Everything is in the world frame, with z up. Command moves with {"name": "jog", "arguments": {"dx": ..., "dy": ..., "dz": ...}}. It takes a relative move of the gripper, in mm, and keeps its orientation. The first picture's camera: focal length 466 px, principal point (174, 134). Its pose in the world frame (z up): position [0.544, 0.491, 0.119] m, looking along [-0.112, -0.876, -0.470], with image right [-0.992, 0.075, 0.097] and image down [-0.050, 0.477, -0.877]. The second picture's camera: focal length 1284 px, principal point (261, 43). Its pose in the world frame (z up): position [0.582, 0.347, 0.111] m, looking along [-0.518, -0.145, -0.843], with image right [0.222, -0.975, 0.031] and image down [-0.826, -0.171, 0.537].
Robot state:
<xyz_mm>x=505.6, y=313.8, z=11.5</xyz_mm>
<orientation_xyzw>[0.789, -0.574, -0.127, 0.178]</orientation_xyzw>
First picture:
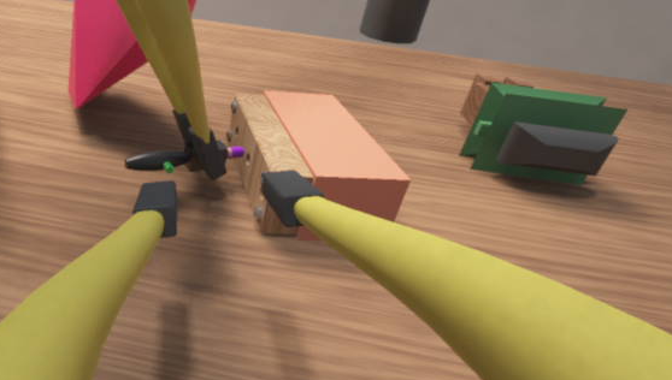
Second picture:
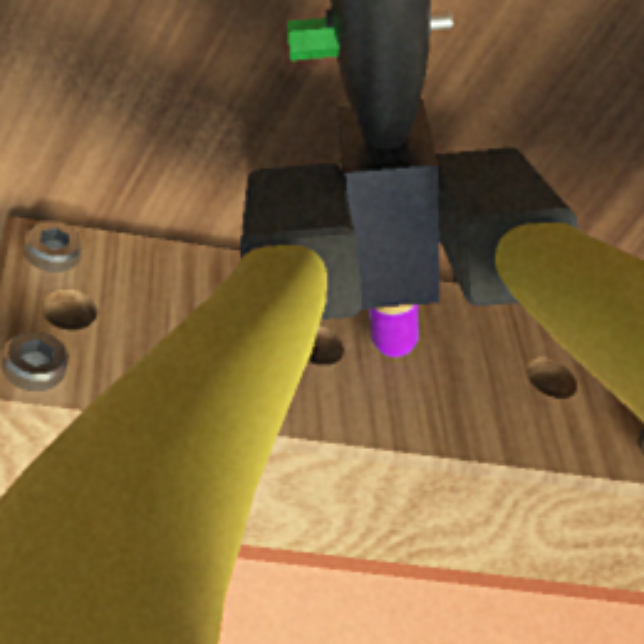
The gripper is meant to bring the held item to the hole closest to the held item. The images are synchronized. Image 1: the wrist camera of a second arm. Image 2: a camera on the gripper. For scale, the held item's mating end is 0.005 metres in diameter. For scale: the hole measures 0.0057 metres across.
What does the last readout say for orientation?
[0.789, -0.574, -0.127, 0.178]

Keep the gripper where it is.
{"name": "jog", "arguments": {"dx": 0.0, "dy": 0.0, "dz": 0.0}}
